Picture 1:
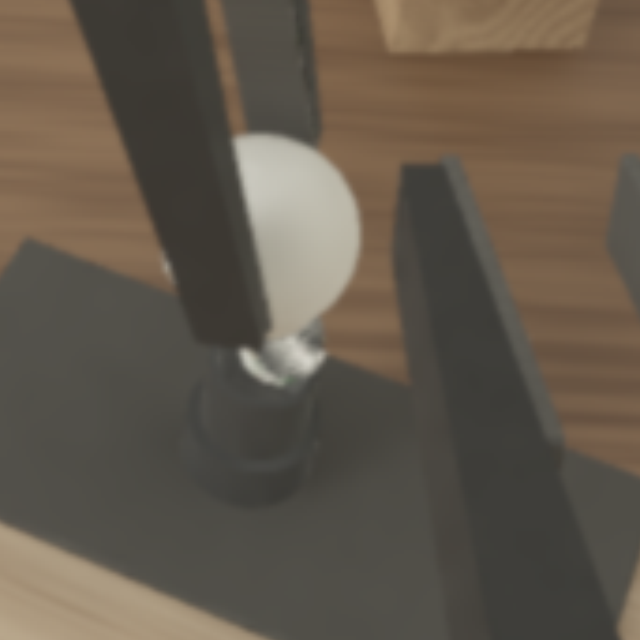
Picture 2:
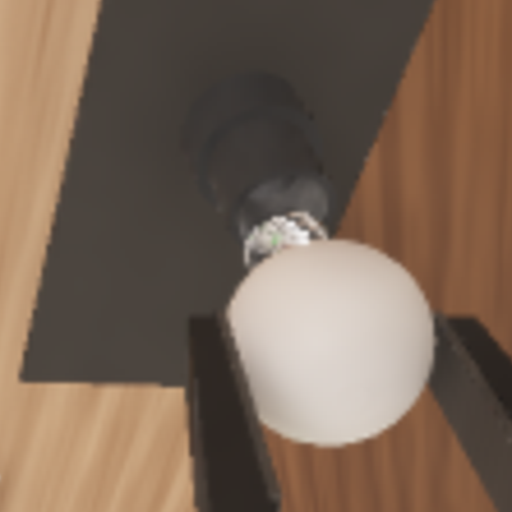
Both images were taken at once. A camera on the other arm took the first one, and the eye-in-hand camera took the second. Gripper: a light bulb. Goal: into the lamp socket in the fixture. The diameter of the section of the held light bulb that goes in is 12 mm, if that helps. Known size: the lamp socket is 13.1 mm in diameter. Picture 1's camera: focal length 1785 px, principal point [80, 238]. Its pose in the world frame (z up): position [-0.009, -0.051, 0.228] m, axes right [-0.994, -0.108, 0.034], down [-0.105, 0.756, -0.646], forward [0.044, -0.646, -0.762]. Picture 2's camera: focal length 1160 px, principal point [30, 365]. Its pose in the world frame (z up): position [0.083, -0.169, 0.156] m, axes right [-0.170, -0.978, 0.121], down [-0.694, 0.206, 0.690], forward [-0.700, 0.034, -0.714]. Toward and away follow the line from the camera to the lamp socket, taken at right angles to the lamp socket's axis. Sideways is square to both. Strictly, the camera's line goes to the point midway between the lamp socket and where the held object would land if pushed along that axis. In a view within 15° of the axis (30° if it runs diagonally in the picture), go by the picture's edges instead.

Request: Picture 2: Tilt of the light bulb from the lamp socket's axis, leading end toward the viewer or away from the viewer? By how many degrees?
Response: away, 14°

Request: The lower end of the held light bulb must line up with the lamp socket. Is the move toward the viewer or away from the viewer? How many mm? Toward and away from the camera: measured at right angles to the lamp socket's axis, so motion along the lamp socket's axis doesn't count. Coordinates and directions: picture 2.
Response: toward, 2 mm

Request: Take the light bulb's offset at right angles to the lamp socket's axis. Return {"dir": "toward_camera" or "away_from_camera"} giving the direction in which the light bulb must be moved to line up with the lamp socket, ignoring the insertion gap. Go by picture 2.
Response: {"dir": "toward_camera"}

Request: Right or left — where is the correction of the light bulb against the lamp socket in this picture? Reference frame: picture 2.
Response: Right
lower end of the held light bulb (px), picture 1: [283, 350]
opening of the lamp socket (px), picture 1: [263, 362]
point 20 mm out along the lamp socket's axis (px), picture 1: [280, 273]
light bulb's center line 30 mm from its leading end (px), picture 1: [255, 220]
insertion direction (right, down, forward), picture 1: [-0.03, 0.65, 0.76]
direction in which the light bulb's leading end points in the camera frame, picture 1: [0.20, 0.59, 0.78]
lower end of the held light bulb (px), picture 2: [284, 246]
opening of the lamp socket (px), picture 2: [282, 213]
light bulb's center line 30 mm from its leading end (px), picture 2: [332, 355]
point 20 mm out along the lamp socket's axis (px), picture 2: [324, 303]
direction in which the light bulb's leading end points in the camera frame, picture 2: [0.00, -0.53, 0.85]
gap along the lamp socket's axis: 5 mm
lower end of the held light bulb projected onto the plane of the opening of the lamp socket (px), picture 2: [275, 226]
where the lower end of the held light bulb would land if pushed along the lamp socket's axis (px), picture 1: [279, 370]

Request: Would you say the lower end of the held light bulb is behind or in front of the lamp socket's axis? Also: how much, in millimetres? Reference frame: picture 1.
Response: in front, 1 mm
